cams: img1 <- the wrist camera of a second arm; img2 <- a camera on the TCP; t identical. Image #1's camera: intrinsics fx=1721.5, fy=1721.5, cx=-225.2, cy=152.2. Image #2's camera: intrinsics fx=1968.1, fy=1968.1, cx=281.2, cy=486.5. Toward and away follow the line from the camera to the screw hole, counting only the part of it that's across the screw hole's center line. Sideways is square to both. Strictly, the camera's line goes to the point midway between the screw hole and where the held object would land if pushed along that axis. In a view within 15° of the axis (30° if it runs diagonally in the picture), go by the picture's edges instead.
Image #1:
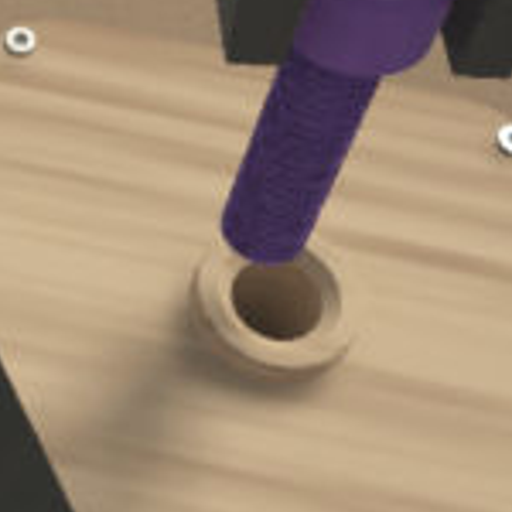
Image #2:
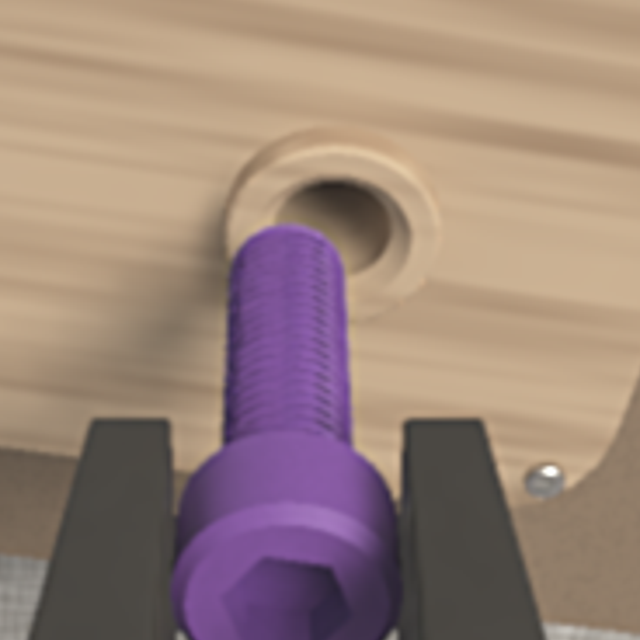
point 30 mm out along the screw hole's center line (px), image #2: [339, 467]
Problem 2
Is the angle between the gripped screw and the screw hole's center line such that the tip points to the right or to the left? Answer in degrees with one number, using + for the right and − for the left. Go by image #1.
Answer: 4
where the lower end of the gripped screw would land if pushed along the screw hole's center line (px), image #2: [286, 213]
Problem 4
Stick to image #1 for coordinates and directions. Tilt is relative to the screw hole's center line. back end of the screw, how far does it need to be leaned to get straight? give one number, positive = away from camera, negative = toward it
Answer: -6°
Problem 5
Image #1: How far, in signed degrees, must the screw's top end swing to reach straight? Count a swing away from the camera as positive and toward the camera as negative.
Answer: -6°
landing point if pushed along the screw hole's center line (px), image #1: [242, 267]
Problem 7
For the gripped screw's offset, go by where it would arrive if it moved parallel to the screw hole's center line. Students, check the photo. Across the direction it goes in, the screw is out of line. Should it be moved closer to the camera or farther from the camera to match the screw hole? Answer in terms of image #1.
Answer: Closer
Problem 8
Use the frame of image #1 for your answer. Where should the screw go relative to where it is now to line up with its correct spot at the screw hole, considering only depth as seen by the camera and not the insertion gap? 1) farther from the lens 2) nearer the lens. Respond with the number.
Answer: 2
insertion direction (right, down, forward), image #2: [0.00, -0.68, 0.74]
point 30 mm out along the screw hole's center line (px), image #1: [359, 159]
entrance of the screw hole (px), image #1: [280, 293]
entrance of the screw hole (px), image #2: [332, 241]
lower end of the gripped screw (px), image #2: [287, 273]
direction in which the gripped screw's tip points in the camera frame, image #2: [0.00, -0.58, 0.82]
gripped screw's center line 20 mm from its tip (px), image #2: [287, 402]
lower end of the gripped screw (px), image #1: [262, 231]
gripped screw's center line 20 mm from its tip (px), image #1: [309, 118]
